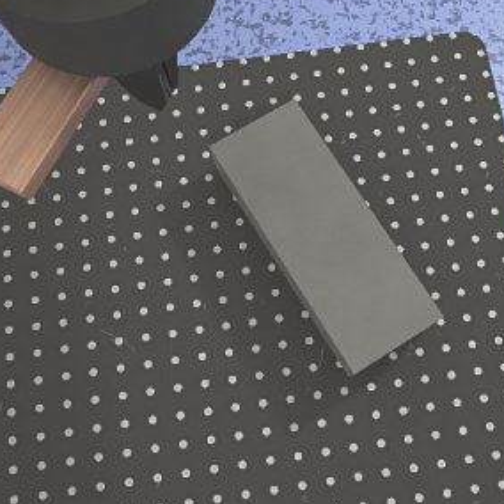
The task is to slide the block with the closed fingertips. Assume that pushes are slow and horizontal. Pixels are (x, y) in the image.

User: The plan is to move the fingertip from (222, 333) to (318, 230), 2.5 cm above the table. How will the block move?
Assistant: It slides along with almost no turn.
